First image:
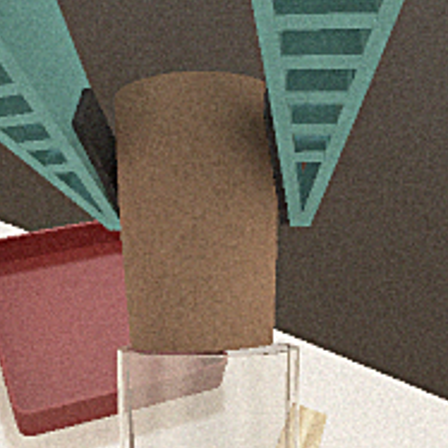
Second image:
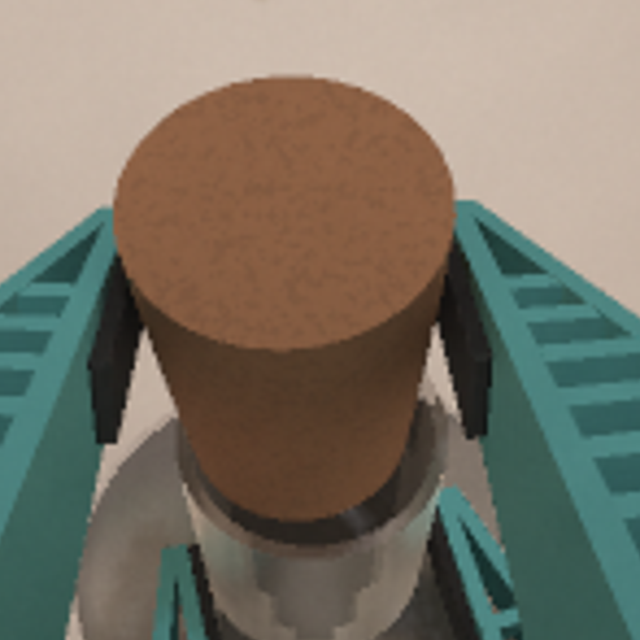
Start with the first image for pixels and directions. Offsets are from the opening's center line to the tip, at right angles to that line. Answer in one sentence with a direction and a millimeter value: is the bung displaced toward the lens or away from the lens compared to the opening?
It is displaced 2 mm away from the lens.

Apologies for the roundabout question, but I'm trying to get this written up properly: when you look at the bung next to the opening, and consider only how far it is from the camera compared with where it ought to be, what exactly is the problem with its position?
It's too far from the camera

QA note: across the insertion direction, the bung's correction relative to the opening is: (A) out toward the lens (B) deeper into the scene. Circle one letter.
A

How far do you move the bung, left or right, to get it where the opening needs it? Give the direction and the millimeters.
1 mm right

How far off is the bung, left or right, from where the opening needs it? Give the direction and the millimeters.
1 mm left

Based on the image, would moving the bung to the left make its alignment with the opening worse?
Yes
